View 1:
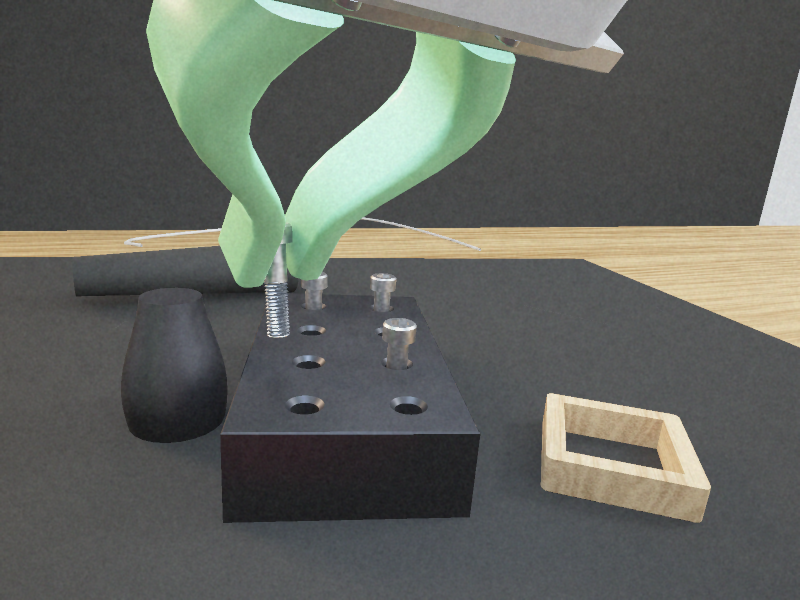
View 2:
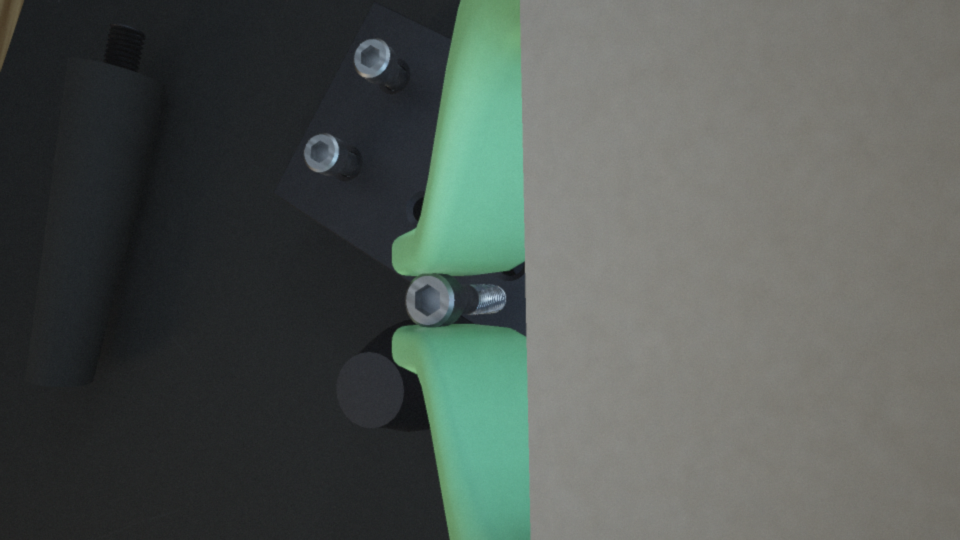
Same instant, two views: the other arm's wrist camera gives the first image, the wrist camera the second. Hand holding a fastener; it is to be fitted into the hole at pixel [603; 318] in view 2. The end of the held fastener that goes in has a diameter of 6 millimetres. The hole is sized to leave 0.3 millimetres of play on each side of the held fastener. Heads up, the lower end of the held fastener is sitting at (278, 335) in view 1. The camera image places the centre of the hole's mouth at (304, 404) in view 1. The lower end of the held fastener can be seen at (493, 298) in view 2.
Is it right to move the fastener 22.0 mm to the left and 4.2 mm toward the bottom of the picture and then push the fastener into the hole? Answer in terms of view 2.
Not yet. That move goes the wrong way. Tilt the fastener's tail end 7° to the right, pivoting on its leading end. Move the fastener 22.0 mm to the right and 4.2 mm toward the bottom of the picture. Then slide it straight in.
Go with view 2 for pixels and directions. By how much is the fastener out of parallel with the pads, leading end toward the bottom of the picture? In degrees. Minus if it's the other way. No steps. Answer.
0
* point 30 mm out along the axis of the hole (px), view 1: (307, 281)
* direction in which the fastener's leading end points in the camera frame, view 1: [0.00, 0.98, 0.21]
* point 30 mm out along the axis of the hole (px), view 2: (588, 325)
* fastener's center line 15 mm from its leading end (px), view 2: (463, 299)
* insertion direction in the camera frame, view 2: [0.29, 0.06, 0.95]
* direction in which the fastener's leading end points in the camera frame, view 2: [0.40, 0.06, 0.92]
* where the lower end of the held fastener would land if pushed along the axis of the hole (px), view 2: (504, 298)
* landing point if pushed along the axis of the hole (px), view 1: (278, 366)
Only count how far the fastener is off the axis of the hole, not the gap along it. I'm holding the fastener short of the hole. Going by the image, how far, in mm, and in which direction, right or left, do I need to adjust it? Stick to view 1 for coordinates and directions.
6.6 mm, right
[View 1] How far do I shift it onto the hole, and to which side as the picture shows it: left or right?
6.6 mm to the right
